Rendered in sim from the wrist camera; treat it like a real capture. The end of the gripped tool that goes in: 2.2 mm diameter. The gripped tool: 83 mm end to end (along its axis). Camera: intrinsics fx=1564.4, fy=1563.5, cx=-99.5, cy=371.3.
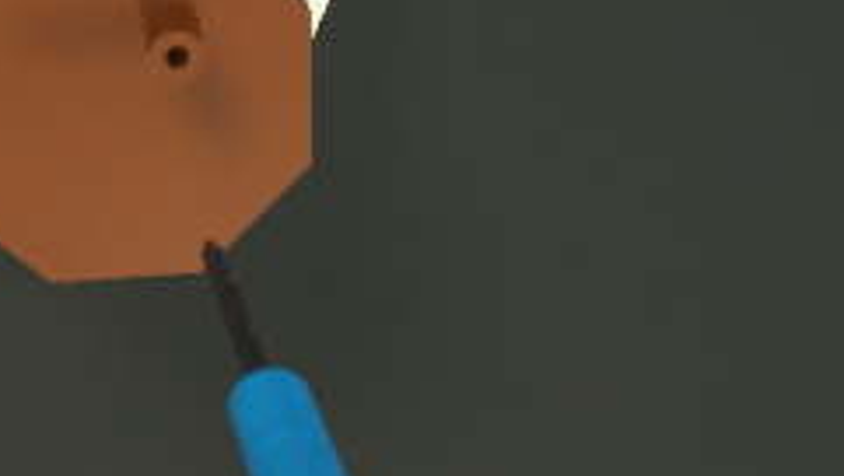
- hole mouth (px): (176, 58)
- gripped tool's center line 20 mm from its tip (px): (244, 339)
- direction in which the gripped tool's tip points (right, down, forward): [0.00, -0.51, 0.86]
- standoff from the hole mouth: 53.4 mm
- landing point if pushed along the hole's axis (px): (181, 61)
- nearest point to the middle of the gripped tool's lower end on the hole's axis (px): (201, 235)

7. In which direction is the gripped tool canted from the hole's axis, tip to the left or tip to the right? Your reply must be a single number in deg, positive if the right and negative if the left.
-6

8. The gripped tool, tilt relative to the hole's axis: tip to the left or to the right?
left

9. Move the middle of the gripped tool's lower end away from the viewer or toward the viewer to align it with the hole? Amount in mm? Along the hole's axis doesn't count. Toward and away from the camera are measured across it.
0.6 mm toward

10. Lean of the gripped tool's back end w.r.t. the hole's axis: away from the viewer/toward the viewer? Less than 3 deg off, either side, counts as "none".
none
